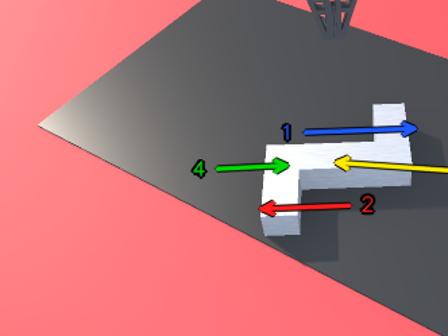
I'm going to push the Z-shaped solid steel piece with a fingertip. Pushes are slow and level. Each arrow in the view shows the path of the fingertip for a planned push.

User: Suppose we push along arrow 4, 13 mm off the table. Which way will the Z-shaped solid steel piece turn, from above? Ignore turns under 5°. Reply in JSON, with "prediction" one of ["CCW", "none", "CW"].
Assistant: {"prediction": "none"}
